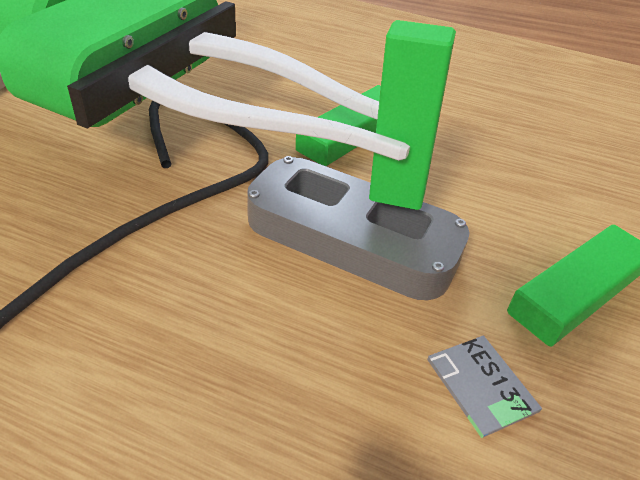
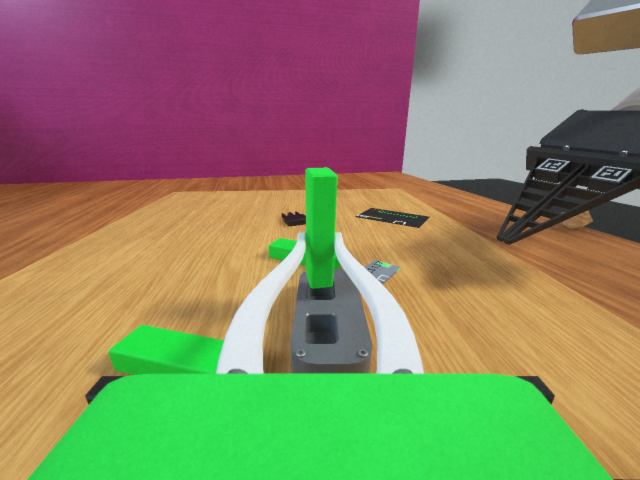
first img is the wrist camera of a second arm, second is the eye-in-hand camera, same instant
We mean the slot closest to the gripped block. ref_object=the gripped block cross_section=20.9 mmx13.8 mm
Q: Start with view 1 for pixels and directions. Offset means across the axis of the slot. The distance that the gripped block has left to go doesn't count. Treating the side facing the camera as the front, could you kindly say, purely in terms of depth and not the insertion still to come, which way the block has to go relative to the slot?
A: Toward the front
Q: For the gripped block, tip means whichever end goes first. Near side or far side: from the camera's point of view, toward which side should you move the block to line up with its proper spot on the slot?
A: Near side
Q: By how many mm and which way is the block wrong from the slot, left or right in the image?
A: 2.9 mm left
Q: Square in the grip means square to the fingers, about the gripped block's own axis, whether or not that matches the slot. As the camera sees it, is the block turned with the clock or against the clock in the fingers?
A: against
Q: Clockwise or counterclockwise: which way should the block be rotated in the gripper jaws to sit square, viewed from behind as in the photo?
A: Clockwise
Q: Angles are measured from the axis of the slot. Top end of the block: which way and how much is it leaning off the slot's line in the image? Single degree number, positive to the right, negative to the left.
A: -3°
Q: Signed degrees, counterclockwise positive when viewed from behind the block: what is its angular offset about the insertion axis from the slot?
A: +11
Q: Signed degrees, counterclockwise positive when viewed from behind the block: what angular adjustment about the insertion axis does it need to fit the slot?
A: -11
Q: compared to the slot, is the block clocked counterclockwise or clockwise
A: counterclockwise
